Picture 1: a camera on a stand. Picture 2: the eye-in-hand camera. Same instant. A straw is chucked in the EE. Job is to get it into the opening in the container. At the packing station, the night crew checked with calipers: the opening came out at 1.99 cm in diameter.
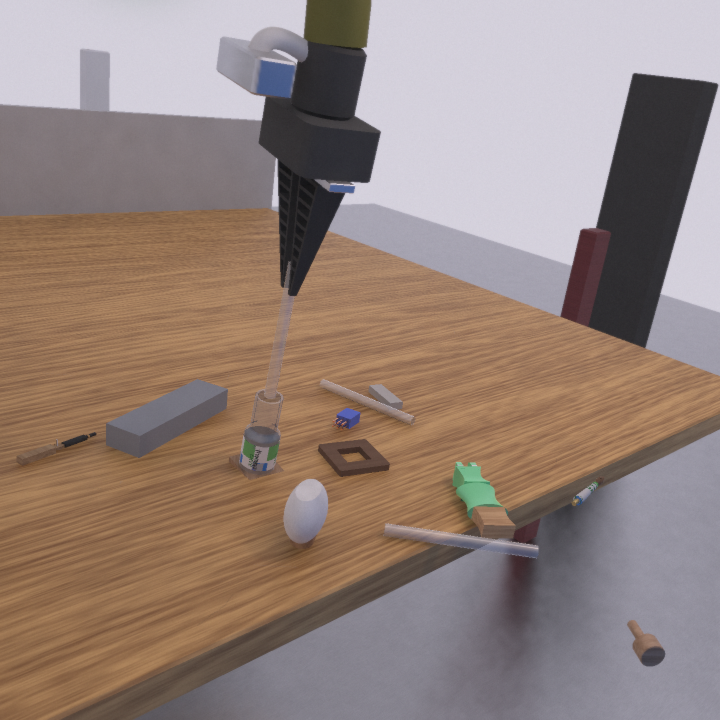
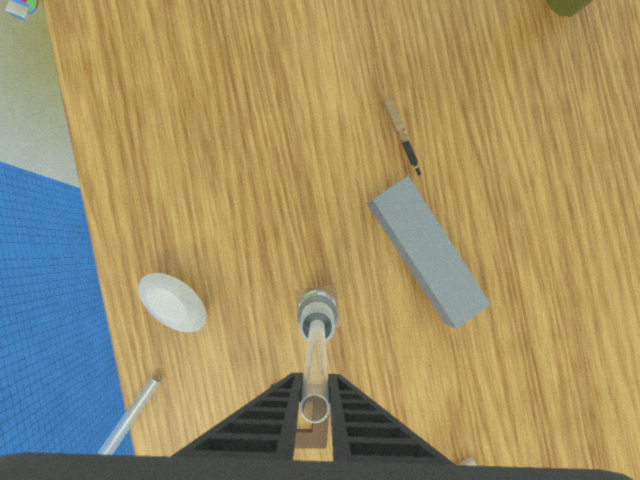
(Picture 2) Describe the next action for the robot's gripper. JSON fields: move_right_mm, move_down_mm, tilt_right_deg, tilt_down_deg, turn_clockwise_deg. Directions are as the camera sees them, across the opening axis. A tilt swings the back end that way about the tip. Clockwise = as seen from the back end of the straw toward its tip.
{"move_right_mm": 0.0, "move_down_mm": 0.0, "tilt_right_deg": 0, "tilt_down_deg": 0, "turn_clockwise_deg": 0}

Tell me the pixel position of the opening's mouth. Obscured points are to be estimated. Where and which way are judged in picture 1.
[269, 396]

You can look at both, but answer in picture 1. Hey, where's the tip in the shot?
[269, 395]

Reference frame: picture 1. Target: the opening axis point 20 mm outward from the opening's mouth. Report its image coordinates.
[273, 376]

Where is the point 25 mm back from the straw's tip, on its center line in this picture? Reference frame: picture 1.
[274, 370]

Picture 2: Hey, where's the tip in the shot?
[317, 327]

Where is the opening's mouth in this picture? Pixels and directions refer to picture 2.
[317, 327]

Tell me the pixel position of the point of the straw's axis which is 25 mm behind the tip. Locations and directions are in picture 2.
[316, 336]

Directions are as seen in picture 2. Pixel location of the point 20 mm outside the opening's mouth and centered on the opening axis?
[316, 334]

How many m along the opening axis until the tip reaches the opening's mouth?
0.0004 m

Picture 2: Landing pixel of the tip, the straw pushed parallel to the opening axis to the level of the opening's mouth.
[317, 327]

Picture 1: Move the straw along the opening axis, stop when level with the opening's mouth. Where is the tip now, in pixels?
[269, 396]
